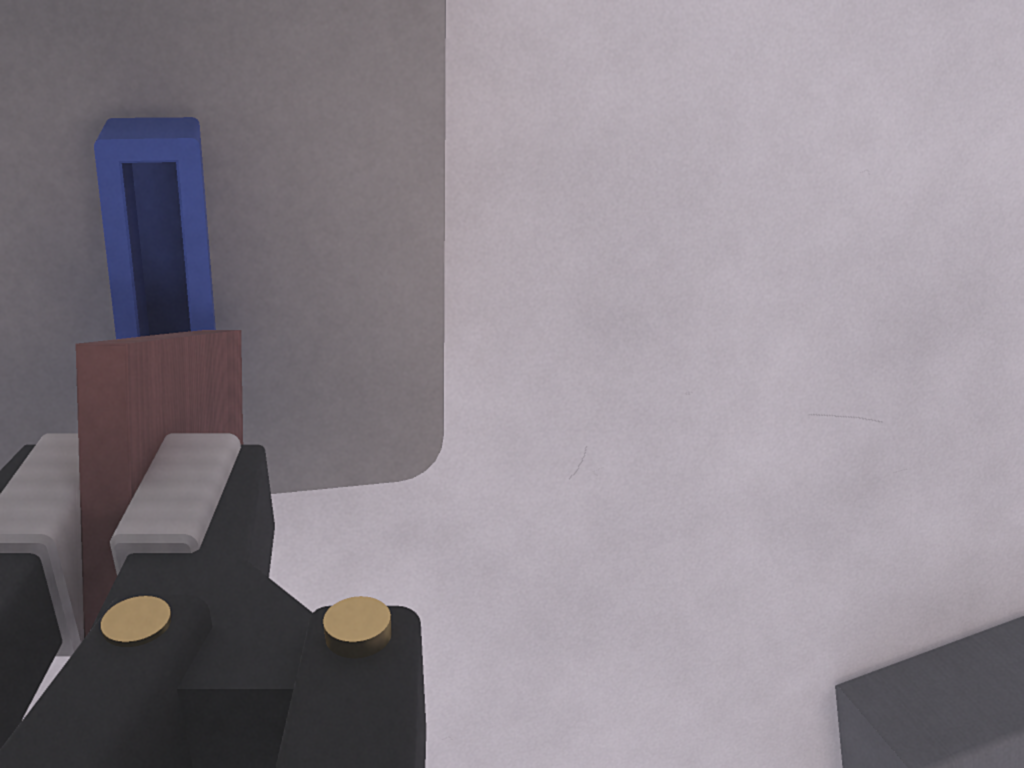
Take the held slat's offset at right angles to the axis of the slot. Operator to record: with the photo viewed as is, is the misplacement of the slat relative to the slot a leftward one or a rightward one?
Rightward
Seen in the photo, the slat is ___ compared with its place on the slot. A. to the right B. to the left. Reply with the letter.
A
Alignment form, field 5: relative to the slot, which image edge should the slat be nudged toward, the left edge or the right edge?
Left edge
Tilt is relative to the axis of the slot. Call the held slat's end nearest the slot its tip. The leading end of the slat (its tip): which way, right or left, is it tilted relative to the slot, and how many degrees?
Right, 16°
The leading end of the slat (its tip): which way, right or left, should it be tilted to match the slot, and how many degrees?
Left, 16°
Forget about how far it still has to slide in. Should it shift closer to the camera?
Yes
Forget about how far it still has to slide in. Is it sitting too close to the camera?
No
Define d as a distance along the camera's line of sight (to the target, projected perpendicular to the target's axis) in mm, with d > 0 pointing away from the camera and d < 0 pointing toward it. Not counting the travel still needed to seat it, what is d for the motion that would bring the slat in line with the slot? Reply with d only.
-17.0
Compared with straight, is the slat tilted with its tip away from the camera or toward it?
It's tilted with its tip away from the camera.
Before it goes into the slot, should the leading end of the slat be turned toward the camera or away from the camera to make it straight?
toward
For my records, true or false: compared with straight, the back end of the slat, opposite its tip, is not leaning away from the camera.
True
